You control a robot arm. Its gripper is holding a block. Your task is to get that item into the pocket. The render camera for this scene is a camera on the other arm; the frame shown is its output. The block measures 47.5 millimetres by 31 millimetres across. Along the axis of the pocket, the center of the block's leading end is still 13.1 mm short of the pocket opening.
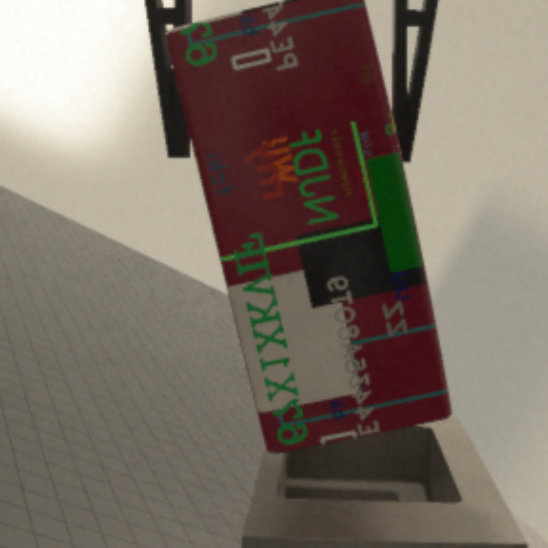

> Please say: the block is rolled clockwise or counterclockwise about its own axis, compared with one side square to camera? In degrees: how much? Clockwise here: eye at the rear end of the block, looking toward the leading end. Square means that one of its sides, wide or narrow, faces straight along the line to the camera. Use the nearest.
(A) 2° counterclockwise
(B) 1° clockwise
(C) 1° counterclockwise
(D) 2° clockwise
D
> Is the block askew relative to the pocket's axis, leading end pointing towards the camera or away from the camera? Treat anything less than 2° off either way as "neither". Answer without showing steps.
Away
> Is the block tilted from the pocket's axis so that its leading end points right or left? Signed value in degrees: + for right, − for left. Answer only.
+14
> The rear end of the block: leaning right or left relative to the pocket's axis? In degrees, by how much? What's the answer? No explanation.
Left, 14°
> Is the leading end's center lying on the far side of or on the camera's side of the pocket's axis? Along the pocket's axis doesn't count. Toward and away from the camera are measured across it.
Camera's side
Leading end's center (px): (355, 394)
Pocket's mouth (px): (364, 457)
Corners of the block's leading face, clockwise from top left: (283, 376), (419, 348), (450, 418), (270, 454)
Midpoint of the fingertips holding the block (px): (289, 159)
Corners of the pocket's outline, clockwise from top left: (289, 422), (431, 426), (463, 503), (275, 497)
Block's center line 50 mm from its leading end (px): (296, 130)
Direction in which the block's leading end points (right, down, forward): [0.23, 0.95, 0.19]
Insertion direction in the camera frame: [-0.02, 0.99, 0.15]
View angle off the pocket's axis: 73°
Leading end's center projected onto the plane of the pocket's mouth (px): (352, 461)
